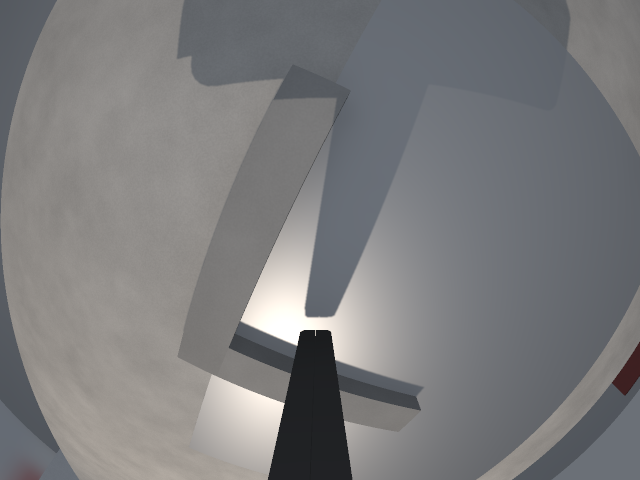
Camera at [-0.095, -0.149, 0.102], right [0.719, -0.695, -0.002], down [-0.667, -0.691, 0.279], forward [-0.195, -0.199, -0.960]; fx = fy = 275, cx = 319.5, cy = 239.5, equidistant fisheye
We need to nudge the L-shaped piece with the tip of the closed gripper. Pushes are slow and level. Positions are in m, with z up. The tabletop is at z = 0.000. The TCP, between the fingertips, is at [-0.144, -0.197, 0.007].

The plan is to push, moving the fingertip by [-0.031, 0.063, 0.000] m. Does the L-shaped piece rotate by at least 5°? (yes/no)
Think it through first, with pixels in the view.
The push goes from [315, 333] to [162, 278].
In the view, it goes mostly left.
The center of mass is at [284, 323].
The push's line passes through the center of mass.
Pushing left, through the center of mass, slides it with almost no turn.
Answer: no
